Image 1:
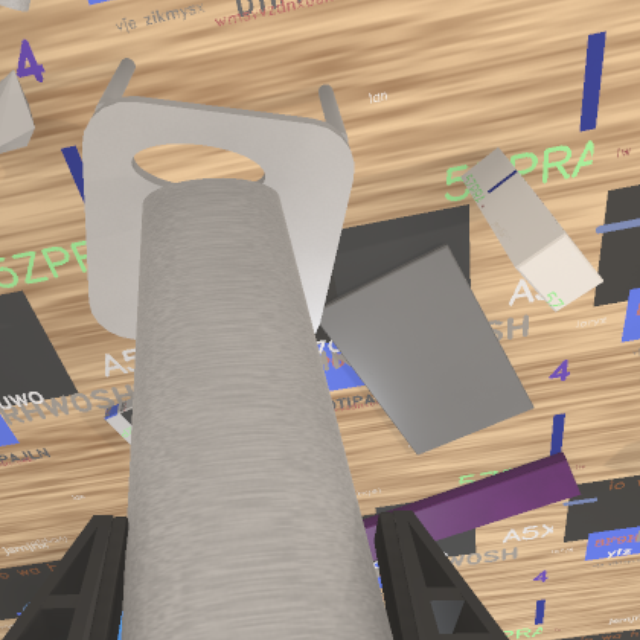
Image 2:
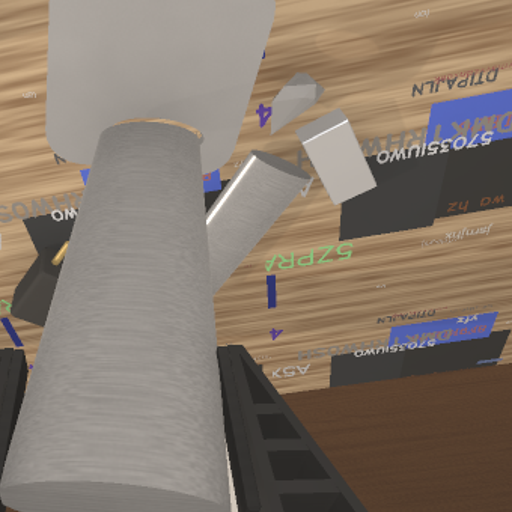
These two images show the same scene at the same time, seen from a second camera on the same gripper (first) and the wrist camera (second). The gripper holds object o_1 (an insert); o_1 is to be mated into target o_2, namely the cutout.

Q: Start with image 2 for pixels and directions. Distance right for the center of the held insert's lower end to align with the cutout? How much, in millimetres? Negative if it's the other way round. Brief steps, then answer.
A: Tip at (149, 139), cutout at (157, 135)
Gap along the axis ≈ 10.9 mm
Pushed straight in, it lands at (147, 125)
Its miss has a component of 8.4 px left
Scale that way ≈ 2.5 px/mm
Offset = 8.4 / 2.5 = 3.4 mm
Answer: 3.4

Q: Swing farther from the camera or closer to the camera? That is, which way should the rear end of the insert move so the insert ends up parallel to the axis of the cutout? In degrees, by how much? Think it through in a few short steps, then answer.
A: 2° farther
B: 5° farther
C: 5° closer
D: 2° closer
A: Tip at (149, 139)
50 mm back along its center line: (141, 216)
If it were straight, that would be at (157, 226)
The difference has a component of 10.3 px closer to the camera
At about 2.56 px/mm, that's 10.3 / 2.56 = 4.0 mm
Its rear end leans asin(4.0 / 50) = 5° that way, so its tip points farther from the camera
Answer: B

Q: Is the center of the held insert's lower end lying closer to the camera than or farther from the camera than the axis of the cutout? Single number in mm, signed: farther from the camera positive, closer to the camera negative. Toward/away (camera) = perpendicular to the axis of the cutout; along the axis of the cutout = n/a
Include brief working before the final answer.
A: Image 2: tip at (149, 139), cutout at (157, 135)
Image 1: tip at (211, 202), cutout at (199, 170)
Let g be the gap along the axis, d the offset away from image 2's camera, and s the offset to the right in image 2
s ≈ -3.3 mm
In image 2 it looks 1.2 mm out along the axis: 0.51 g + 0.86 d + 0.01 s = 1.2
In image 1 it looks 8.0 mm out along the axis: 0.42 g - 0.86 d + 0.29 s = 8.0
Solving: g = 11.0 mm, d = -5.1 mm
Answer: -5.1

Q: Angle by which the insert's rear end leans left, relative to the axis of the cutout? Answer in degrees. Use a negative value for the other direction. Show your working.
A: Tip at (149, 139)
50 mm back along its center line: (141, 216)
If it were straight, that would be at (157, 226)
The difference has a component of 14.9 px left
At about 3.36 px/mm, that's 14.9 / 3.36 = 4.4 mm
Its rear end leans asin(4.4 / 50) = 5° that way, so its tip points right
Answer: 5

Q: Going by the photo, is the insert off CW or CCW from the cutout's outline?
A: It's off 7° CCW.

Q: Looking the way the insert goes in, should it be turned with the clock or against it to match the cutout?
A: With it
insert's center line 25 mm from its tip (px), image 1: (217, 254)
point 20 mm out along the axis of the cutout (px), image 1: (194, 202)
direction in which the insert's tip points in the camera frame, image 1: [-0.13, -0.66, 0.74]
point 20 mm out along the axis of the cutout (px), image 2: (160, 162)
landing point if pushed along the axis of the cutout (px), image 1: (213, 184)

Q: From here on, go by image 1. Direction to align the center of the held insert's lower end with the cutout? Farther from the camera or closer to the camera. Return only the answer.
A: closer

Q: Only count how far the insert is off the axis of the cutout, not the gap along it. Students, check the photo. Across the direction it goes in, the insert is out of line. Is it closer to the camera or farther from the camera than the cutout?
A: Farther
